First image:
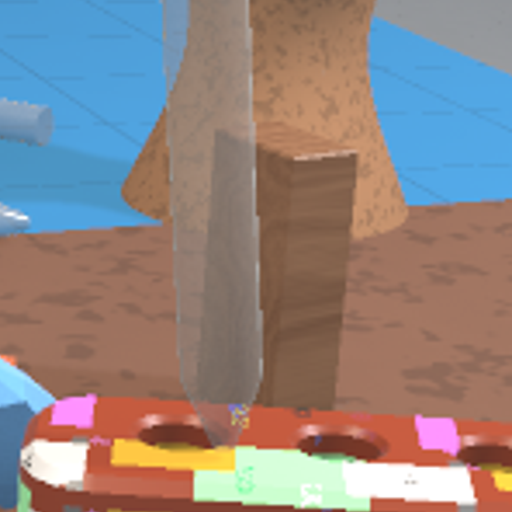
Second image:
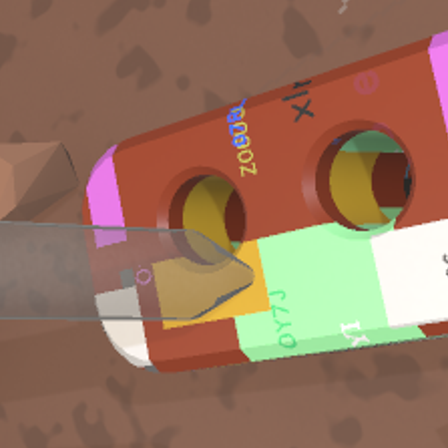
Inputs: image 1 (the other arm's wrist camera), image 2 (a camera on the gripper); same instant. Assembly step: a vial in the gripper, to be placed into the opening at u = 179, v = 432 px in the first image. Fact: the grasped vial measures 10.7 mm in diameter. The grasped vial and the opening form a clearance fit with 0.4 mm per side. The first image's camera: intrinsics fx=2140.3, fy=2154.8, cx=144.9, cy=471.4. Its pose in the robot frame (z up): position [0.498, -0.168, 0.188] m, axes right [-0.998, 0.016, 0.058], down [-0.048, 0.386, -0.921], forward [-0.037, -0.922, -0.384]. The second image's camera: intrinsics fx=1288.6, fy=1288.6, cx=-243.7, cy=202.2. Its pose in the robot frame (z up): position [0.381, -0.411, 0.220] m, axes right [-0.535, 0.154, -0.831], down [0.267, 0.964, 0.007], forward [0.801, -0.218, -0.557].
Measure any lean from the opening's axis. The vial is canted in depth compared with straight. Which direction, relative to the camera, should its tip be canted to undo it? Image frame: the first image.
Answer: Away from the camera
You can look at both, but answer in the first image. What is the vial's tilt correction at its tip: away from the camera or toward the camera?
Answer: The tip needs 4° away from the camera.
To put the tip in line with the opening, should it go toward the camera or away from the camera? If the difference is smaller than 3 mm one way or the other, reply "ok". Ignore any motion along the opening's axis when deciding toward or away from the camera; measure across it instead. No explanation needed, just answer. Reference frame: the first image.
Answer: away
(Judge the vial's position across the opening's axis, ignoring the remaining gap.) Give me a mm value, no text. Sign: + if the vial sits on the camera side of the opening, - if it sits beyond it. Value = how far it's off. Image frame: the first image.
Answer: 8.1
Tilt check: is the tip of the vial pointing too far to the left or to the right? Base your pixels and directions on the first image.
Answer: right
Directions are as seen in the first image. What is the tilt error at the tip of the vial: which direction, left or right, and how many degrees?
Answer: Right, 7°
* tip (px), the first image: [224, 448]
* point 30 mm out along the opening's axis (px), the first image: [194, 215]
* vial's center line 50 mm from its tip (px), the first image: [207, 60]
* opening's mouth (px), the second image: [200, 219]
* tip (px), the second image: [245, 276]
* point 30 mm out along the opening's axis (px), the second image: [31, 223]
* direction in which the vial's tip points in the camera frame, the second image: [0.89, 0.04, 0.45]
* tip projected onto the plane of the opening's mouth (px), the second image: [252, 275]
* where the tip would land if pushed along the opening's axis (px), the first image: [223, 458]
